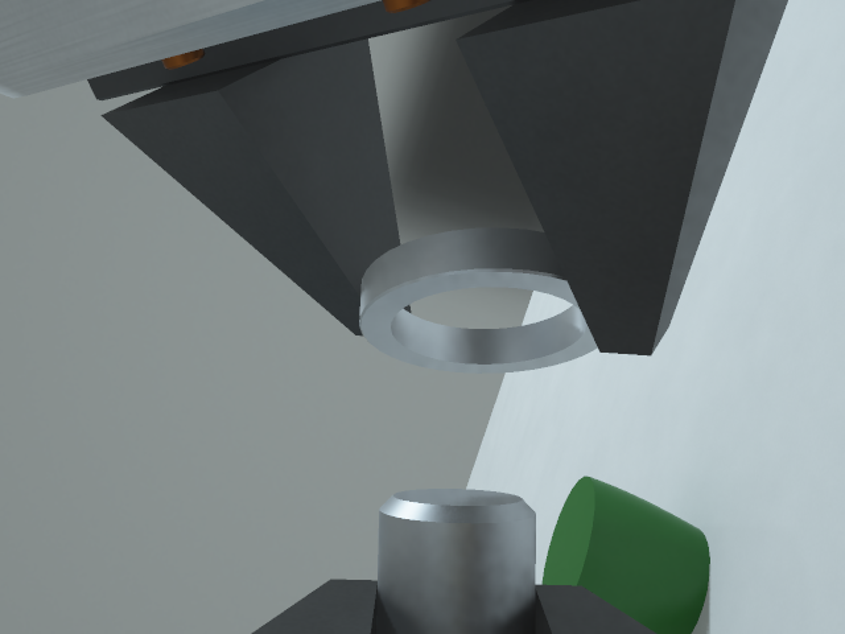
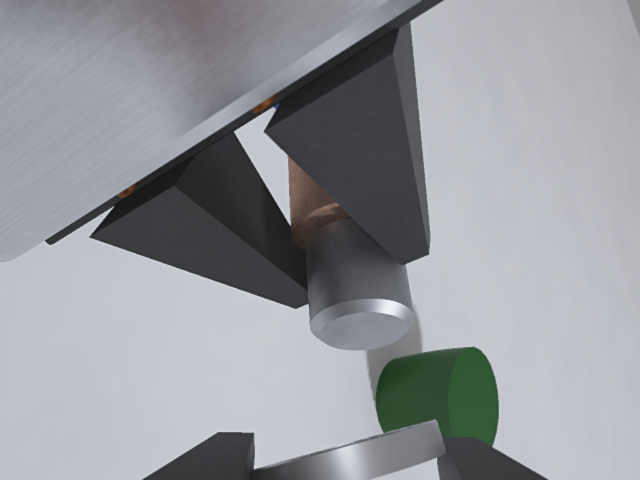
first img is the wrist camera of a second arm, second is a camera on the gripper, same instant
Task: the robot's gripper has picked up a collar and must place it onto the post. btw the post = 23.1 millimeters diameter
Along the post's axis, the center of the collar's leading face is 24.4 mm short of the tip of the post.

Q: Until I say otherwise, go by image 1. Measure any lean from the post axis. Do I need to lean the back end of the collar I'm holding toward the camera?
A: Yes.

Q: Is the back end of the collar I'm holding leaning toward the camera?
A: No.

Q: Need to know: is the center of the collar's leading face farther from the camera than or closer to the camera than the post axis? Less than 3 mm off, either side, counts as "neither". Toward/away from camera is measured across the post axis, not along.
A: Closer

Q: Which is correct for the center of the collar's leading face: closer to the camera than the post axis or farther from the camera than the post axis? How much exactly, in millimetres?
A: 5.5 mm closer

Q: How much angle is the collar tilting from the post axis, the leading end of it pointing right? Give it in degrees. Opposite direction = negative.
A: 1

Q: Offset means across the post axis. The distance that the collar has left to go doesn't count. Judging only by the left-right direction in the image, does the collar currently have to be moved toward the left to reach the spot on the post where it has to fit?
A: Yes

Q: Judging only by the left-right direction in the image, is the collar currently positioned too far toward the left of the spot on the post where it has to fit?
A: No
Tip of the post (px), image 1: (457, 496)
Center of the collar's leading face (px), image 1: (487, 329)
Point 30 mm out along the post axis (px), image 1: (460, 295)
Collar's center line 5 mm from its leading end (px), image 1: (487, 298)
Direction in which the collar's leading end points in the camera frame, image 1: [-0.02, 0.91, -0.41]
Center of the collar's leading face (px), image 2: (343, 444)
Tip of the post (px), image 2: (363, 332)
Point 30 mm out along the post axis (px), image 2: (378, 476)
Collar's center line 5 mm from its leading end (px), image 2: (350, 471)
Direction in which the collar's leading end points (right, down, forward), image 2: [-0.25, -0.91, 0.32]
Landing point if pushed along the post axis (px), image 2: (333, 329)
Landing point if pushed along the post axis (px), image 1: (485, 502)

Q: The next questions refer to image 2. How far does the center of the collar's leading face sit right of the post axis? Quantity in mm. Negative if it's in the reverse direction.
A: -6.2
